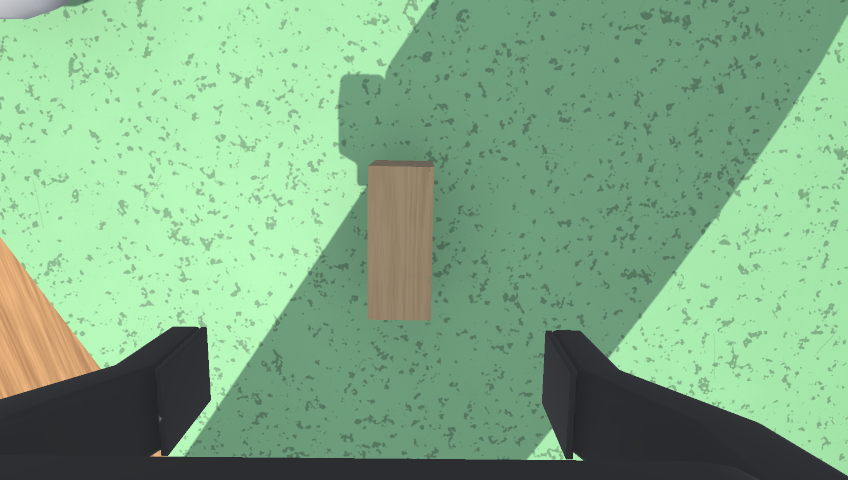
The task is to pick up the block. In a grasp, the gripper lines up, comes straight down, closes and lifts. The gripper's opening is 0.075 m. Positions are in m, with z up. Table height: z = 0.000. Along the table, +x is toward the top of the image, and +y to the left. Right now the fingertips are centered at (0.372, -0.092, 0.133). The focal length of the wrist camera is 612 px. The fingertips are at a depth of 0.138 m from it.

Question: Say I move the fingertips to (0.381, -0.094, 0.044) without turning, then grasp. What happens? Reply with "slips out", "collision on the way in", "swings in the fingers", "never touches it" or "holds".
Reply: never touches it

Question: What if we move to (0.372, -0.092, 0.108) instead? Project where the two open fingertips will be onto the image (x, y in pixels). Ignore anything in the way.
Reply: (242, 327) and (524, 329)

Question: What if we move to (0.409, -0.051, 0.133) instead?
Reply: (6, 202) and (357, 205)
